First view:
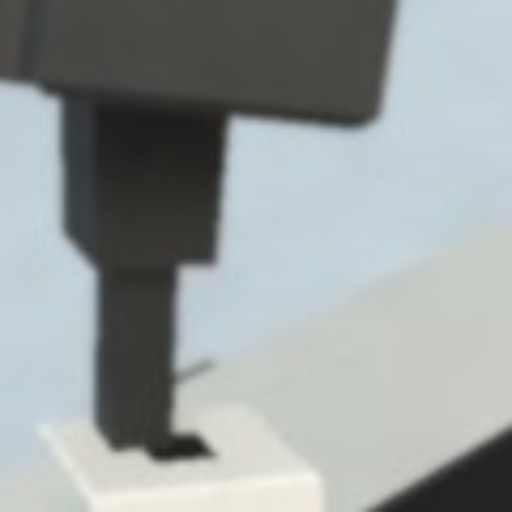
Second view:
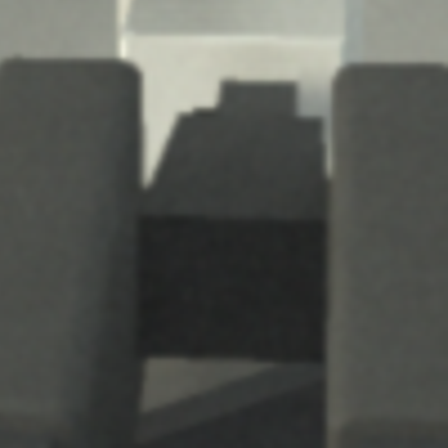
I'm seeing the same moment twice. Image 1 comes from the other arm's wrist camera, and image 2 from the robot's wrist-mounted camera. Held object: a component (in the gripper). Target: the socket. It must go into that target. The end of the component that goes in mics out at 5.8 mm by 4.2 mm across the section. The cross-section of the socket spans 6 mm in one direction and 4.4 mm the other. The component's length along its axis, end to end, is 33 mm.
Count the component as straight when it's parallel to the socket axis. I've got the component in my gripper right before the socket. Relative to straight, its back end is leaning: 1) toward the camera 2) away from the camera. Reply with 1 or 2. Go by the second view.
2

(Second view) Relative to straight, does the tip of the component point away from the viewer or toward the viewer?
toward

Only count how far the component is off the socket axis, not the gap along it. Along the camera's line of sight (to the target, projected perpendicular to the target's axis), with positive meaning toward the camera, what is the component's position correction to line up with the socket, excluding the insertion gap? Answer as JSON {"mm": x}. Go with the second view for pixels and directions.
{"mm": -2.7}

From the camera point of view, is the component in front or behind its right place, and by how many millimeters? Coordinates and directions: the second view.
In front, 2.7 mm

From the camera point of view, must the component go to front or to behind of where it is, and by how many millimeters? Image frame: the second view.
To behind, 2.7 mm

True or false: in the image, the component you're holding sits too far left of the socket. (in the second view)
False

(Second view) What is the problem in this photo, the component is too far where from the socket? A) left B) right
B

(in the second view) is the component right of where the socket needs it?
yes
